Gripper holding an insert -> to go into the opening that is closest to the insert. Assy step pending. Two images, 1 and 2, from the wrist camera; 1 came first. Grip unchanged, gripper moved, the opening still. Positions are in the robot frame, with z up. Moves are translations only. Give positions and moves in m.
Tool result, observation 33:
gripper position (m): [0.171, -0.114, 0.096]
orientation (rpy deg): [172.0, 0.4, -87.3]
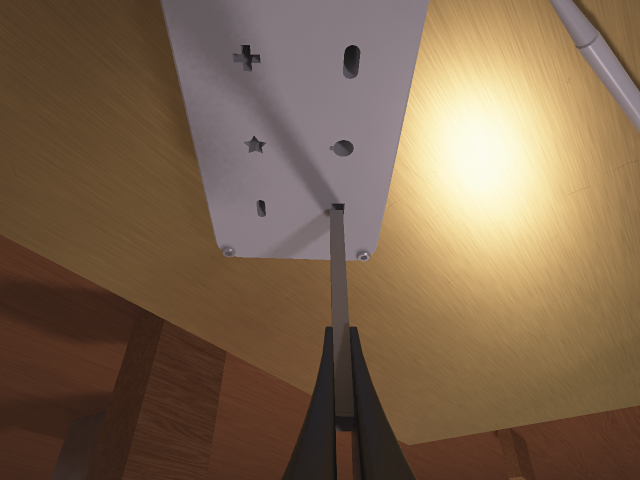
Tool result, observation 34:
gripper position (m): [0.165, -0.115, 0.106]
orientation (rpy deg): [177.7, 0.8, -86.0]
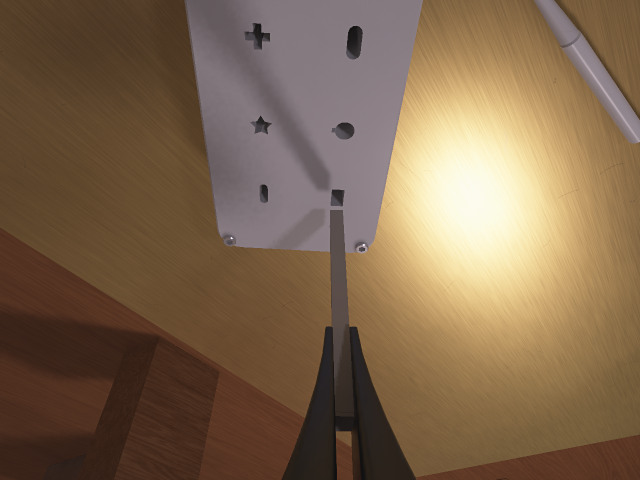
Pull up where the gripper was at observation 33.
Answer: [0.171, -0.114, 0.096]

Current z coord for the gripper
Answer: 0.106
